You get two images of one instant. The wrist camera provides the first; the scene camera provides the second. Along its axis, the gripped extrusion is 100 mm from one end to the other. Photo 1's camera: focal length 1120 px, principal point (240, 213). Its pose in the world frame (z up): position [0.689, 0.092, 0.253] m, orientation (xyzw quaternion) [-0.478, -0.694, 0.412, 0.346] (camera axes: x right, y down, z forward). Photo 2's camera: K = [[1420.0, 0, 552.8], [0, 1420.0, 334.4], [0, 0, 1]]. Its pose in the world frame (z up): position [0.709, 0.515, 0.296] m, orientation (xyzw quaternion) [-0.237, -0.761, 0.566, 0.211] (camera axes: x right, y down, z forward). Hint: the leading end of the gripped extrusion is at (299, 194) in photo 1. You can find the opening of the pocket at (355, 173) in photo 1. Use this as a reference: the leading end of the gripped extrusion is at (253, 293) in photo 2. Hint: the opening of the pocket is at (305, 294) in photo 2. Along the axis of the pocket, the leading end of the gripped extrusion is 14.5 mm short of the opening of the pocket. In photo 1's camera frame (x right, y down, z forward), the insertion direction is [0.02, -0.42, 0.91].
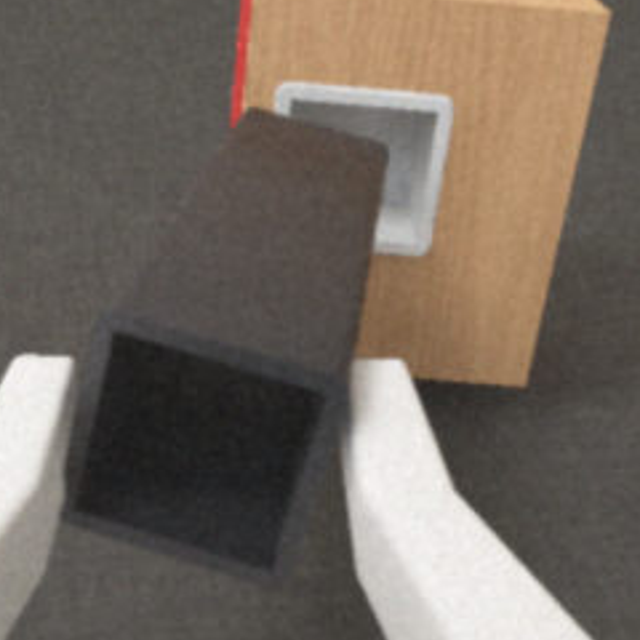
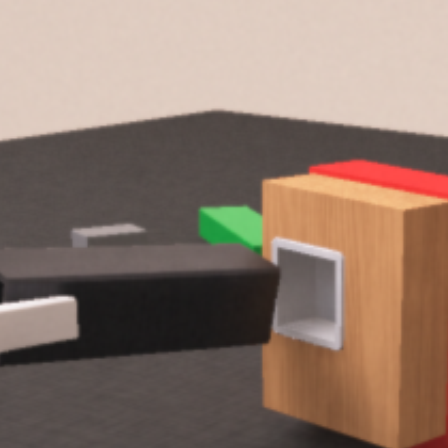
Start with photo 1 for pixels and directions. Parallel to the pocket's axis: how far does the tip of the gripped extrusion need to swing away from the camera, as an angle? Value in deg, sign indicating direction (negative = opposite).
-7.3
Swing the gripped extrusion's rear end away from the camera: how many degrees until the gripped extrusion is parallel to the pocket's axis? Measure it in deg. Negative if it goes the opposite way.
+7.3
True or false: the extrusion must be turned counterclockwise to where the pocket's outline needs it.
True
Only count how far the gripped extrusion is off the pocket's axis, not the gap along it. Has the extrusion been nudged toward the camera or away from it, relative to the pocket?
Toward it
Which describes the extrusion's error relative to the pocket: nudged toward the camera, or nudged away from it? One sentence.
It's nudged toward the camera.
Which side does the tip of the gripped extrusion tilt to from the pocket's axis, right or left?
right
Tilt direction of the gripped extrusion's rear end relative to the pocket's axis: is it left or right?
left
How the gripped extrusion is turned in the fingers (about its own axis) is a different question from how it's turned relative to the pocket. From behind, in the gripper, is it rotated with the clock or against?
with
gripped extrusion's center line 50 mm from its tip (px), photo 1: (260, 290)
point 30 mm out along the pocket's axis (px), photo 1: (367, 235)
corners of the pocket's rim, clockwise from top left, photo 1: (290, 98), (439, 111), (416, 244), (276, 232)
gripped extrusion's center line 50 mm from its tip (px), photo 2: (128, 300)
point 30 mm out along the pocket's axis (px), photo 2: (244, 308)
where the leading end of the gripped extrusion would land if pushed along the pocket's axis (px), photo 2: (282, 286)
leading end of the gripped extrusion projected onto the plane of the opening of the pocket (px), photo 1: (297, 166)
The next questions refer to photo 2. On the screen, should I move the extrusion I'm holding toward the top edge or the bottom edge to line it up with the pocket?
bottom
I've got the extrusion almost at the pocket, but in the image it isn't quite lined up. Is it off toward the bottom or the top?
top
